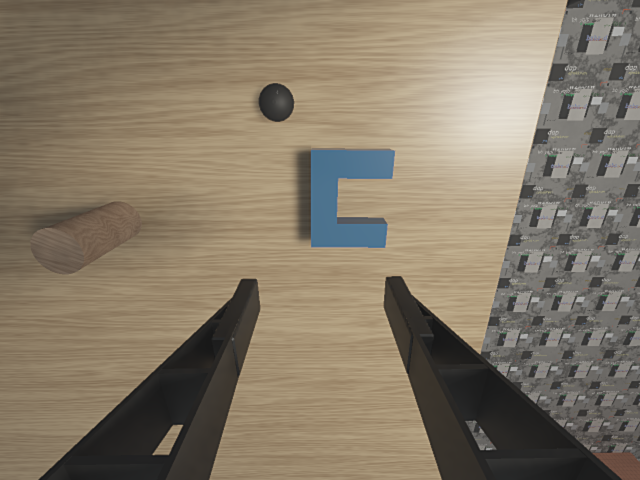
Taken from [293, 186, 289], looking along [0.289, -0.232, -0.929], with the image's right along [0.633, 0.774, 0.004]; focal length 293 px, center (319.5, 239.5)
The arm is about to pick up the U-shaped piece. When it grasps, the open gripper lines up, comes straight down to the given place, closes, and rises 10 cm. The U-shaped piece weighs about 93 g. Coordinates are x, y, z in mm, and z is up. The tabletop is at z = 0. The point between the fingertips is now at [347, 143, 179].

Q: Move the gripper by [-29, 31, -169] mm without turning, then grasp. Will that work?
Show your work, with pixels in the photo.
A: Open fingertips: [296, 154] and [355, 153]
Their height above the table: 10 mm
Way in: a finger hits the U-shaped piece at [357, 163].
Answer: No.

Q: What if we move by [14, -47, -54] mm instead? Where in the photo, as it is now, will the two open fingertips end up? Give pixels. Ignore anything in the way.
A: [236, 303] and [319, 301]

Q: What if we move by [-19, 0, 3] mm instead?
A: [225, 267] and [358, 264]

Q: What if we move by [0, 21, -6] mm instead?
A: [297, 260] and [422, 258]

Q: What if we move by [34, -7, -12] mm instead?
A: [300, 333] and [406, 331]

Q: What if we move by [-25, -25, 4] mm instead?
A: [172, 292] and [302, 290]

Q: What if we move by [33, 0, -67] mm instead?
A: [311, 273] and [391, 272]

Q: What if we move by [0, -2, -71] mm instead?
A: [277, 237] and [359, 236]
